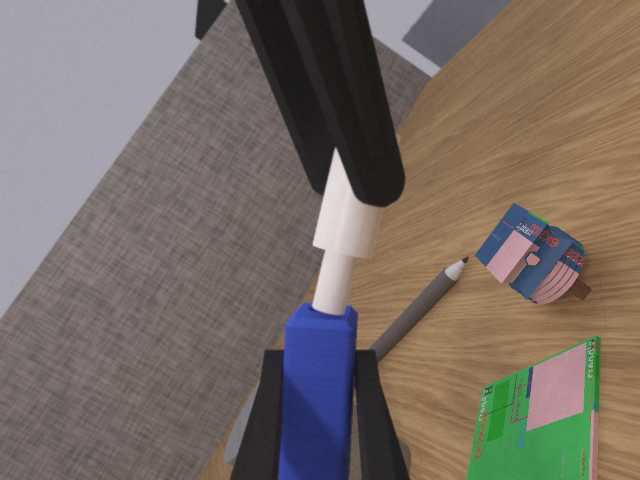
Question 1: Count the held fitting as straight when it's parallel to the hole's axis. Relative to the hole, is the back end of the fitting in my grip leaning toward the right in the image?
Yes
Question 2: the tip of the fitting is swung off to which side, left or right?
left
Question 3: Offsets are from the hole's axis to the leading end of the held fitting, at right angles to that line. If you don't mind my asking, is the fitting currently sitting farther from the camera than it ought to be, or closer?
closer
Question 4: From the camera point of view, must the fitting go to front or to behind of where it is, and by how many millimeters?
To behind, 7.7 mm
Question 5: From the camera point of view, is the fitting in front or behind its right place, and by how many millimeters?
In front, 7.7 mm
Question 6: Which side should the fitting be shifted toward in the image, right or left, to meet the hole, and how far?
Left, 0.7 mm
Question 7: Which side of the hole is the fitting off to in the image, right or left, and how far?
Right, 0.7 mm
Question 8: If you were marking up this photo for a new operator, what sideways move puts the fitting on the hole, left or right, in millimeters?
Left, 0.7 mm
